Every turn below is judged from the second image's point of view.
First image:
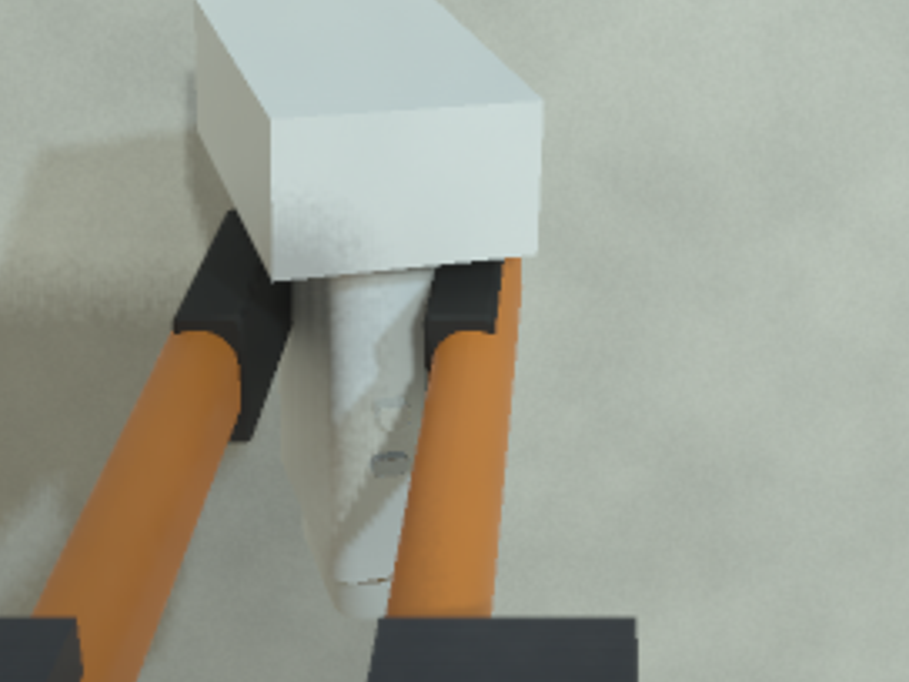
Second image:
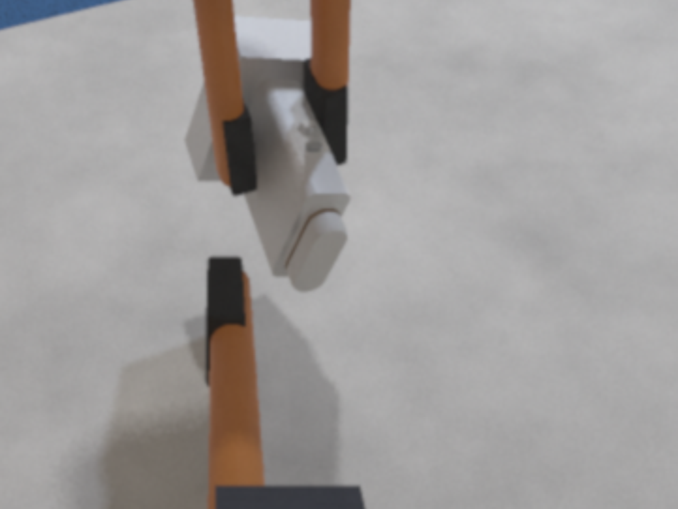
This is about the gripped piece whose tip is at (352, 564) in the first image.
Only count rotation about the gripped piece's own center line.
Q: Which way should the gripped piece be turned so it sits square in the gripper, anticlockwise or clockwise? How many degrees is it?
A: 21° anticlockwise

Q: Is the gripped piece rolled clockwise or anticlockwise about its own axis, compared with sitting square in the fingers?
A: Clockwise

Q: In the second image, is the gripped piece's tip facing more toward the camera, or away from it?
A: Toward
